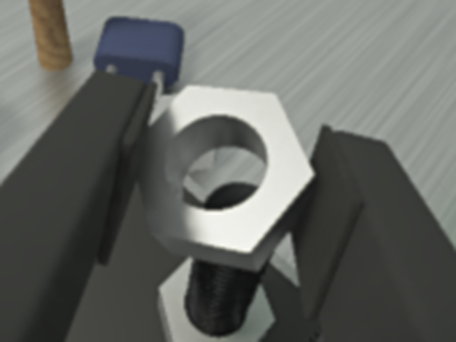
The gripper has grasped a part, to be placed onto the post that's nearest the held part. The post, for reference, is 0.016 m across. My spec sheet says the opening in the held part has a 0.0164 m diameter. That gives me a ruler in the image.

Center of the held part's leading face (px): (227, 189)
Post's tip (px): (242, 215)
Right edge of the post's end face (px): (281, 227)
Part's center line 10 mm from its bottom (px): (219, 168)
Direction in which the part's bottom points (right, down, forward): [0.23, 0.50, 0.83]
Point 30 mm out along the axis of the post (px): (272, 116)
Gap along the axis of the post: 7 mm
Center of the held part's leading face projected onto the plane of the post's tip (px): (222, 208)
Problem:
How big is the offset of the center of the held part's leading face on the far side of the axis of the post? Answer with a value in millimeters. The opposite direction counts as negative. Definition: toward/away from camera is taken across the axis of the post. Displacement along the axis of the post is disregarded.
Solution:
0
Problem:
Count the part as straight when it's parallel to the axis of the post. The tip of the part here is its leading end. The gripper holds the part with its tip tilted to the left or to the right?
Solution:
The tip is tilted to the right.
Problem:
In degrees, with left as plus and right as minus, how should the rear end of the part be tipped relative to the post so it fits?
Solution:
-11°
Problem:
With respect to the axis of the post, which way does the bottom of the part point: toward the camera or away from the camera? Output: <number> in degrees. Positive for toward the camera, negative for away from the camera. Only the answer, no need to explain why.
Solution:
-15
